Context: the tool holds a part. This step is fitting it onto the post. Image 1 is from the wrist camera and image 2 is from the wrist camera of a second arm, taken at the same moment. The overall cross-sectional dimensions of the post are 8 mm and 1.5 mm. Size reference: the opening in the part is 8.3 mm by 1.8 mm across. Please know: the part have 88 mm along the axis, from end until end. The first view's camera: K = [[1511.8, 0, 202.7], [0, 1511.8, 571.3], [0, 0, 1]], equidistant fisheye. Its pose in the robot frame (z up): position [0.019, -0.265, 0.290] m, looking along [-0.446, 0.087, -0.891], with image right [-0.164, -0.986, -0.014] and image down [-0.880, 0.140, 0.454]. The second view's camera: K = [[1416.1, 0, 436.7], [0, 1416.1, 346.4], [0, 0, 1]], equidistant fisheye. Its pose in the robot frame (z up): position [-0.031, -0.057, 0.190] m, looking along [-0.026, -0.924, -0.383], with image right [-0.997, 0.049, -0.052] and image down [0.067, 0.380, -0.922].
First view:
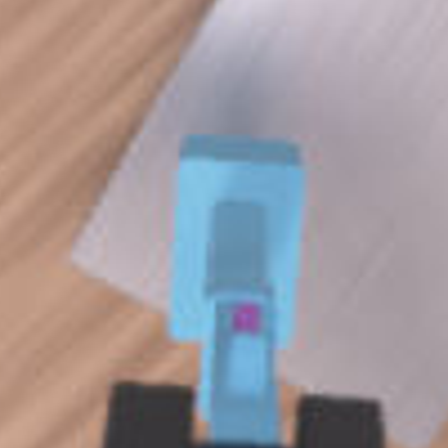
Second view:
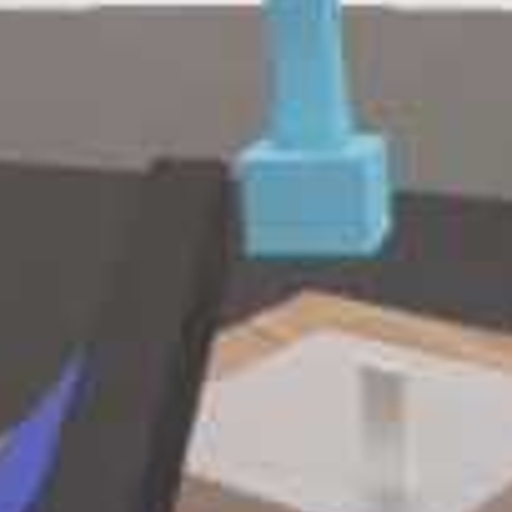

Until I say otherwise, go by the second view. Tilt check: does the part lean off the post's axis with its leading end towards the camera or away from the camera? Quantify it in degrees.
0°
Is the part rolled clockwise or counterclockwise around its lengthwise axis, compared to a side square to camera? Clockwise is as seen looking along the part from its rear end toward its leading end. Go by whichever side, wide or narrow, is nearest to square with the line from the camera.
clockwise
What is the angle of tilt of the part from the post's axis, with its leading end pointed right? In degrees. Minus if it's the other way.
0
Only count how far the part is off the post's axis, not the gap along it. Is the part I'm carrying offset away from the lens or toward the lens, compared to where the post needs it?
It's offset away from the lens.
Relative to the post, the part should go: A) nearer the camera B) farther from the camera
A
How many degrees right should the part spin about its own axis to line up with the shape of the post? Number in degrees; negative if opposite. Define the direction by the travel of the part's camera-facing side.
-26
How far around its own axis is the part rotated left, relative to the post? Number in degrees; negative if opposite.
-26
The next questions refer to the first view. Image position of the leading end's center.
(235, 221)
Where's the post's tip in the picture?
(198, 254)
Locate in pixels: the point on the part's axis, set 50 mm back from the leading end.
(238, 368)
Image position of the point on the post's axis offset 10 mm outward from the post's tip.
(196, 276)
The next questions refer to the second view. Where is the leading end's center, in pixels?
(320, 240)
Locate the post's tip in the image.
(382, 365)
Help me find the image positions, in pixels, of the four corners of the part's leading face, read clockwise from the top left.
(270, 226), (392, 226), (373, 254), (245, 253)
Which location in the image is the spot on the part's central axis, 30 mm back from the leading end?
(304, 43)
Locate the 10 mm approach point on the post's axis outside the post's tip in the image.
(377, 303)
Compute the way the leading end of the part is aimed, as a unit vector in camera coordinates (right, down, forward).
[0.05, 0.92, 0.38]
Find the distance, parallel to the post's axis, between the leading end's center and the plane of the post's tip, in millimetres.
18.6 mm
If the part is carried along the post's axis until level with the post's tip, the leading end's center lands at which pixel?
(330, 354)
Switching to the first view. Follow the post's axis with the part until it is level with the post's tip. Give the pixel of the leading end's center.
(234, 185)
